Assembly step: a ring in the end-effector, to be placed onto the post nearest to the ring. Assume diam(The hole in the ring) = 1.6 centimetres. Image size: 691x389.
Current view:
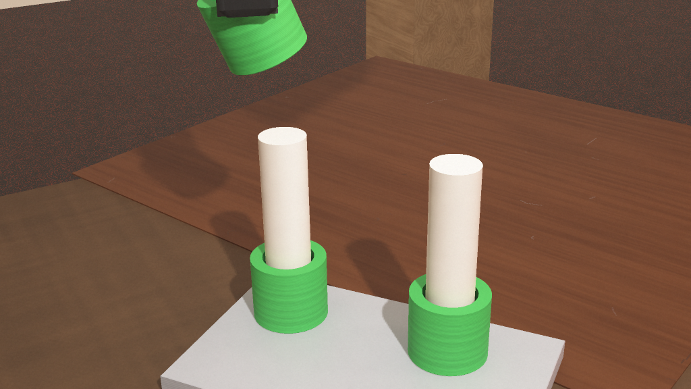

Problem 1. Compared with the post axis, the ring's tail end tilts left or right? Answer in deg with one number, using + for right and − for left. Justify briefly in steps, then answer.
Lower end at [268, 53]
10 mm back along its center line: [253, 21]
If it were straight, that would be at [266, 17]
The difference has a component of 13.4 px left
At about 3.67 px/mm, that's 13.4 / 3.67 = 3.7 mm
Its tail end leans asin(3.7 / 10) = 22° that way, so its lower end points right
Answer: -22

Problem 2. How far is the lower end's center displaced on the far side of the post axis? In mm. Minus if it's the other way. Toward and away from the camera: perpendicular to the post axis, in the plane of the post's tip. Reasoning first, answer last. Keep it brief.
Lower end at [268, 53], post at [282, 135]
Gap along the axis ≈ 23.5 mm
Pushed straight on, it lands at [273, 131]
Its miss has a component of 4.5 px away from the camera
Scale that way ≈ 1.29 px/mm
Offset = 4.5 / 1.29 = 3.5 mm
Answer: +3.5

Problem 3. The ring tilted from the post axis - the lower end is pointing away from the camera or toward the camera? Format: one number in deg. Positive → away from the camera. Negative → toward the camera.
+4

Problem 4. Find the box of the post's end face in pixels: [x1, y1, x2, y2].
[258, 126, 306, 145]

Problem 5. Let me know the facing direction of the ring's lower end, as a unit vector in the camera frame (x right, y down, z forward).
[0.37, 0.78, 0.50]

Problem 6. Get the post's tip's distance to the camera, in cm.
24.9 cm
